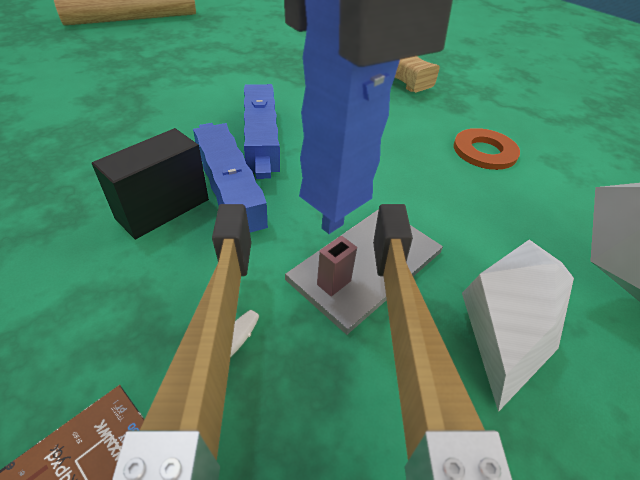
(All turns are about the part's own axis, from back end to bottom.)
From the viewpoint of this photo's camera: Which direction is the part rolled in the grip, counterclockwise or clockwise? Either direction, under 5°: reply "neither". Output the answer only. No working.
Counterclockwise
